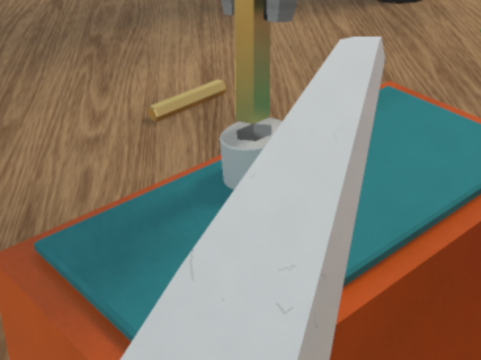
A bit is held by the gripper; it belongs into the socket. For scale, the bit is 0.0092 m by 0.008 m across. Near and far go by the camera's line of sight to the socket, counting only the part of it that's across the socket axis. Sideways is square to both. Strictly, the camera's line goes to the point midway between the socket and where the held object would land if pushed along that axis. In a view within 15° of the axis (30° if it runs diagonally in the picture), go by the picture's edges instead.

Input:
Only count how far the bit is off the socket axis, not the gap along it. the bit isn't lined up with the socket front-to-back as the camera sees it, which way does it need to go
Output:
forward, toward the camera
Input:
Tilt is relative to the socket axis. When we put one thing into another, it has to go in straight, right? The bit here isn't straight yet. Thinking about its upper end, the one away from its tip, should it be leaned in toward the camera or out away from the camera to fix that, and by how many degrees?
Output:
Out away from the camera, 7 degrees.
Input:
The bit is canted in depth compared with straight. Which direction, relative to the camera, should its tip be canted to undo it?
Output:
Toward the camera
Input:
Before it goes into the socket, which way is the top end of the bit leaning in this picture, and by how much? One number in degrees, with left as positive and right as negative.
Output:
-4°
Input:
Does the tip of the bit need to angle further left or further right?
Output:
Further right
